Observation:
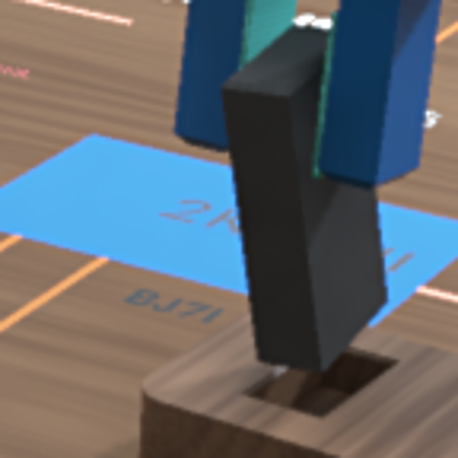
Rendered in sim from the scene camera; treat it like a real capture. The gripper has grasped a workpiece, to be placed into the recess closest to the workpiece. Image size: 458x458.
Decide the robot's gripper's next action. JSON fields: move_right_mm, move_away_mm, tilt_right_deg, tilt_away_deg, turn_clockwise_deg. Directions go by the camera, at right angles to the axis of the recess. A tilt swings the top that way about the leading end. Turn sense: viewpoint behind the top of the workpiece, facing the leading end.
{"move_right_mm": 0.0, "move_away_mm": -0.2, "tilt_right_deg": 9, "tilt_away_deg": 6, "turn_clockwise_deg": 2}
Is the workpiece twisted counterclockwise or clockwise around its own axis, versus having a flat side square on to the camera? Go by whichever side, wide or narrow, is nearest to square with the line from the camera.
Clockwise
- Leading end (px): (324, 336)
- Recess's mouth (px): (321, 377)
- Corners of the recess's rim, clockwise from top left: (246, 393), (323, 340), (394, 361), (319, 416)
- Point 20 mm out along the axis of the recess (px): (329, 254)
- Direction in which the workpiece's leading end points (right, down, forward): [0.10, 0.89, 0.45]
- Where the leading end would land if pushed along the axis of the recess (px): (321, 376)
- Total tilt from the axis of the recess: 10.8°
